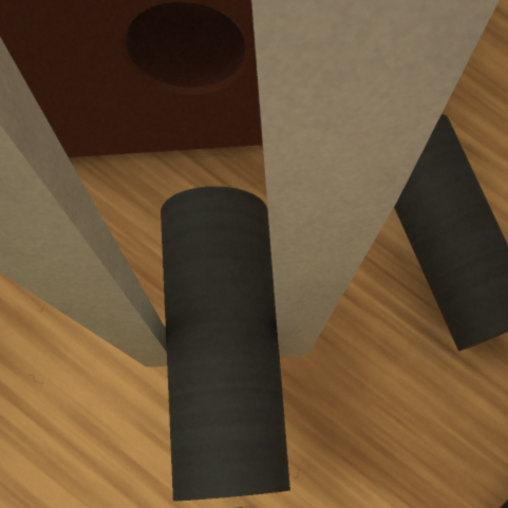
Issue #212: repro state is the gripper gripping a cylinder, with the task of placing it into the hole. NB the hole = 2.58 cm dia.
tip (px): (215, 214)
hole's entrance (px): (187, 53)
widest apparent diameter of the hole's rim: 120 px
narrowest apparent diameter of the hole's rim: 84 px
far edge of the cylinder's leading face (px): (215, 237)
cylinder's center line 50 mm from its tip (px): (229, 451)
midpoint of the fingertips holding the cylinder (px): (228, 353)
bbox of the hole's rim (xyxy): [126, 6, 245, 91]
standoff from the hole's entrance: 37.4 mm
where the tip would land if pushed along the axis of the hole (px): (203, 52)
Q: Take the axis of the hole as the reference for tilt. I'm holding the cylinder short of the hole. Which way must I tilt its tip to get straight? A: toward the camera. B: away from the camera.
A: A
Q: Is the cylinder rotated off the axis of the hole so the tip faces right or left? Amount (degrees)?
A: 0 degrees
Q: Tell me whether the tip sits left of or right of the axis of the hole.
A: right
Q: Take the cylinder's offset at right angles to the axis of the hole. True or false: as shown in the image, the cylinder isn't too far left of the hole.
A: True
